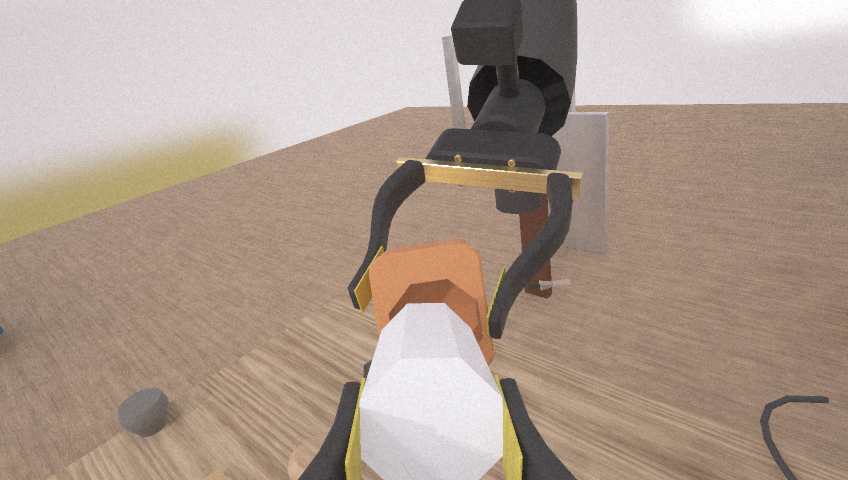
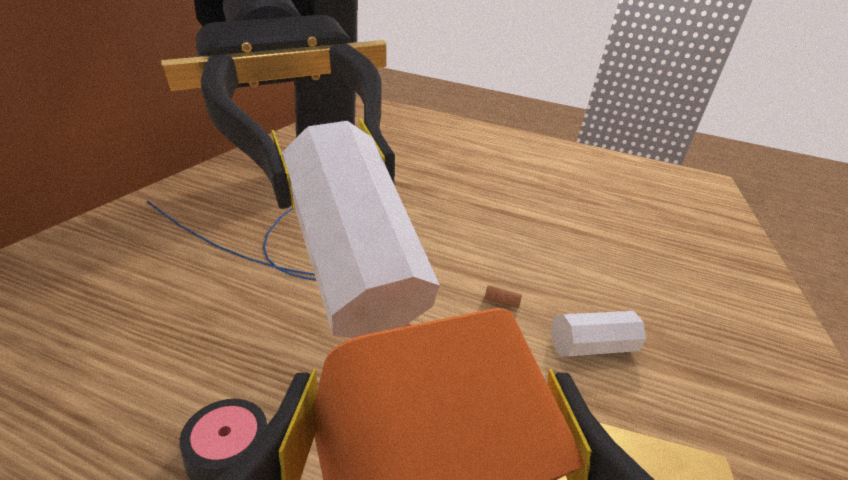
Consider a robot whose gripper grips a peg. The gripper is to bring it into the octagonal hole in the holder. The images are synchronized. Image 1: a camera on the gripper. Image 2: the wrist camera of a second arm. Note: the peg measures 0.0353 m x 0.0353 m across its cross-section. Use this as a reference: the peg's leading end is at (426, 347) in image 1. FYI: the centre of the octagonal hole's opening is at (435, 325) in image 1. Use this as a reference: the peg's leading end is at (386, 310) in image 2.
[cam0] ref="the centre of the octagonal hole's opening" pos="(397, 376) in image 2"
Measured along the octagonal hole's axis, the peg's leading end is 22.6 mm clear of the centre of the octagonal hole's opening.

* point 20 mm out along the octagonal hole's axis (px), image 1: (435, 337)
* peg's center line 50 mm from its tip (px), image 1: (429, 396)
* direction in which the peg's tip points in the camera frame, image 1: [-0.01, -0.06, 1.00]
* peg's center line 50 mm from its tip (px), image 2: (343, 196)
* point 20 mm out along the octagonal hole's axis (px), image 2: (378, 316)
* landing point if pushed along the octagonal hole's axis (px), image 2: (408, 376)
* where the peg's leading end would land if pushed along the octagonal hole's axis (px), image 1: (427, 332)
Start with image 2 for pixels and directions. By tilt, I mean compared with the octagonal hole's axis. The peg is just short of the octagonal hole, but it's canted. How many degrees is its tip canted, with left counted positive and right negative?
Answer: -2°
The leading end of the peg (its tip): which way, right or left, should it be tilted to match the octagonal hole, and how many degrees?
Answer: Left, 2°
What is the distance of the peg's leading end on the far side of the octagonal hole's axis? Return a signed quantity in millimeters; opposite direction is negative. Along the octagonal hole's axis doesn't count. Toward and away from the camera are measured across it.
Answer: +3.6
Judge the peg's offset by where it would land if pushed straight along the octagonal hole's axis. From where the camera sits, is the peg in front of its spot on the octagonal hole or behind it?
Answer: behind
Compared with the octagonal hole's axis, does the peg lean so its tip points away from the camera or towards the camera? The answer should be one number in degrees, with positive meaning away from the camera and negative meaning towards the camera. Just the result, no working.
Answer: +1
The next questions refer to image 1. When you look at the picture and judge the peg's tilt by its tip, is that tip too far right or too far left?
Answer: The tip is too far left.
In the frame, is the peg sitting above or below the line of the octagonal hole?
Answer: Below
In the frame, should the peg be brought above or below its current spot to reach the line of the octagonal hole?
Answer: Above
